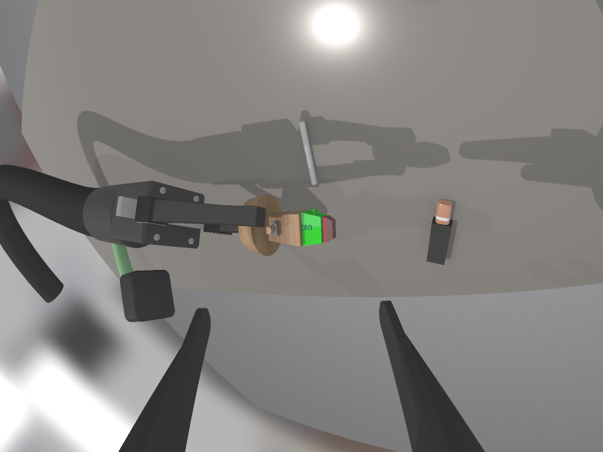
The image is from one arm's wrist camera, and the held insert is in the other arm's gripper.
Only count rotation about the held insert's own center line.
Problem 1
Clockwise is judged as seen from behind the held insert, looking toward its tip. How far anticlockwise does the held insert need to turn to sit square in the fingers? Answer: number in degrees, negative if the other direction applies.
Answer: +17.8
